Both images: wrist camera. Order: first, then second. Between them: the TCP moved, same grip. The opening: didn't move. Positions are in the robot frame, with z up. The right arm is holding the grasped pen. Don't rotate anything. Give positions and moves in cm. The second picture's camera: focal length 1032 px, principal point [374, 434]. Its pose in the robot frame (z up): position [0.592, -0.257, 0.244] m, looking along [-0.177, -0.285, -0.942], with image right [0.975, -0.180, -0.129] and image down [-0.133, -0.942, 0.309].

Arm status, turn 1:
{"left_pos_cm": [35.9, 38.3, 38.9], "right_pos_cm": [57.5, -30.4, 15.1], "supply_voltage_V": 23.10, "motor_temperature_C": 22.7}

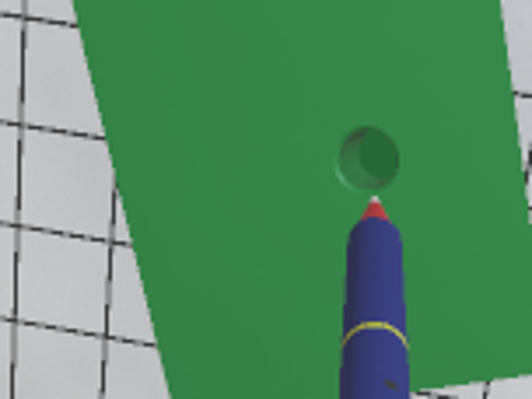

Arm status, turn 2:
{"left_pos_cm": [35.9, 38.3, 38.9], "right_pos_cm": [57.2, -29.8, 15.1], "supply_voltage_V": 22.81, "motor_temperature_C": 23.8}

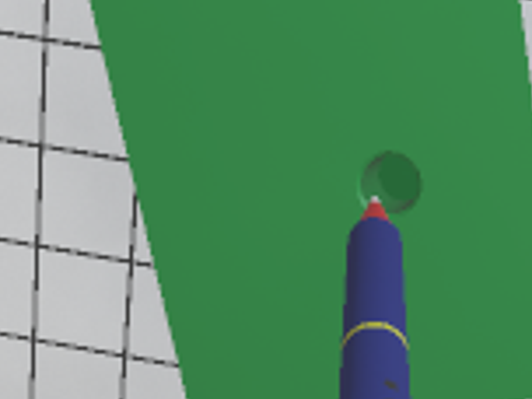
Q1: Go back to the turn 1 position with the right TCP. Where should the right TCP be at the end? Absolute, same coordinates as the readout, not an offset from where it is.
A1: [57.5, -30.4, 15.1]
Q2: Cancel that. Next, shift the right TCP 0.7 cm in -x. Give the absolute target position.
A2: [56.5, -29.8, 15.1]
